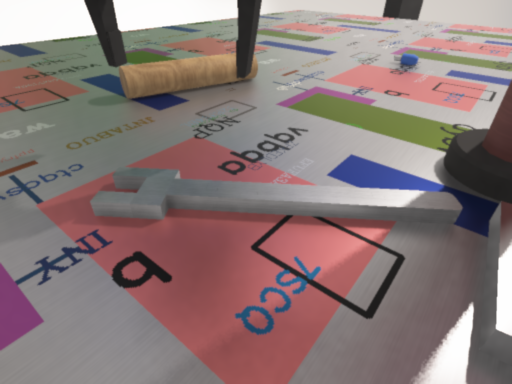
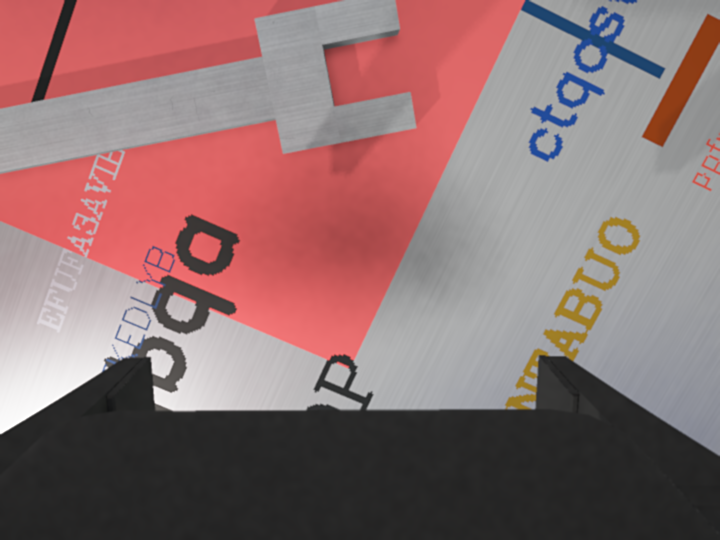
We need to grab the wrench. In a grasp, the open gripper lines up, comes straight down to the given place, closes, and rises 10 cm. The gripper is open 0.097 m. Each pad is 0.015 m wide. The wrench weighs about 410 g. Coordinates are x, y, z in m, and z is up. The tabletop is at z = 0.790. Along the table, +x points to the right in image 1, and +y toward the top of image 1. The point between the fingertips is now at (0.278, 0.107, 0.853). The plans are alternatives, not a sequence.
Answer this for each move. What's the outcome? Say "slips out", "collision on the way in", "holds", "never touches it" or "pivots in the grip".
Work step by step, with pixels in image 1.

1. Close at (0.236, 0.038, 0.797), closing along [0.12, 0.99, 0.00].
Open fingertips: (62, 229) and (137, 149)
Their height above the table: 0.007 m
Way in: clear.
The fingers overlap it by 0.004 m from their tips.
Width at the pads: 0.041 m
Once gripped, the pads press on it head-on.
Weight: about 410 g
Center of mass: (260, 197), 0.101 m horizontally from the middle of where it's gripped
That's more twist than the pads can resist.
Answer: pivots in the grip

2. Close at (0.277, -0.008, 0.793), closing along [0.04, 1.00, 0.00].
Open fingertips: (113, 306) and (171, 184)
Their height above the table: 0.003 m
Way in: a finger hits the wrench at (160, 173).
Answer: collision on the way in

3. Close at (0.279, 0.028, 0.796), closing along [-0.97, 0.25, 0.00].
Open fingertips: (101, 181) and (236, 204)
Their height above the table: 0.006 m
Way in: a finger hits the wrench at (241, 192).
Answer: collision on the way in
